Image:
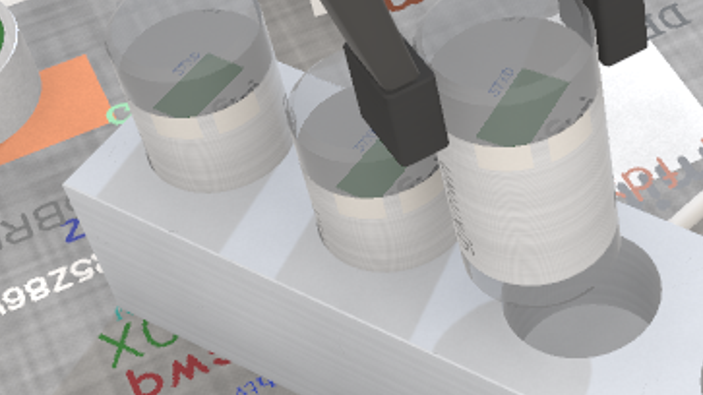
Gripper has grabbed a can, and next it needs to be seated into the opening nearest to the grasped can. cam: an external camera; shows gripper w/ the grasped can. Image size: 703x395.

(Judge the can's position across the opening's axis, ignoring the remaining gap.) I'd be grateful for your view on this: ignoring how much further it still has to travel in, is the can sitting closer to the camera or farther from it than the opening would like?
farther
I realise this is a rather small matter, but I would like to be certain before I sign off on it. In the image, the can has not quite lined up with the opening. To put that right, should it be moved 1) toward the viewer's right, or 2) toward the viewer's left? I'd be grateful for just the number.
1
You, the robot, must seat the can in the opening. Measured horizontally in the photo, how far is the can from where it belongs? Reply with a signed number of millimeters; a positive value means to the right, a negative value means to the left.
-7.1 mm
